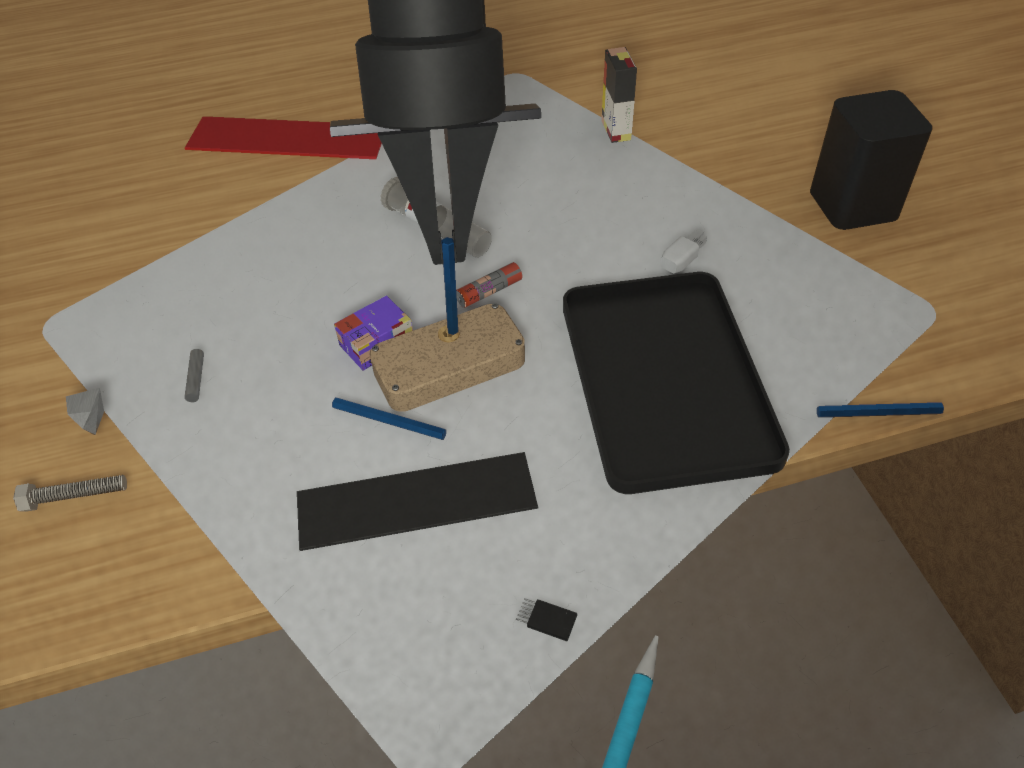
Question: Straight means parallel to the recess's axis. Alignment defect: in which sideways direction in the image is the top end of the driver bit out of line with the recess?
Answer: Right
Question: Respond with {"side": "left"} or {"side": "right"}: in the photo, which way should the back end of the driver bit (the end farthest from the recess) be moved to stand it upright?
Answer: {"side": "left"}
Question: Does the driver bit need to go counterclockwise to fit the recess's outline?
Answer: Yes
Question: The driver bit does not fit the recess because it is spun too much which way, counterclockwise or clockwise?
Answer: clockwise
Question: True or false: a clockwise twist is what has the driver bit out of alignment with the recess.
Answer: True
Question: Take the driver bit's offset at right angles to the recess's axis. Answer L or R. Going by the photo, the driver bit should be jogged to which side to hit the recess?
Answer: L
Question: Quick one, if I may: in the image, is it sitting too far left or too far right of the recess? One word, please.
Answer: right
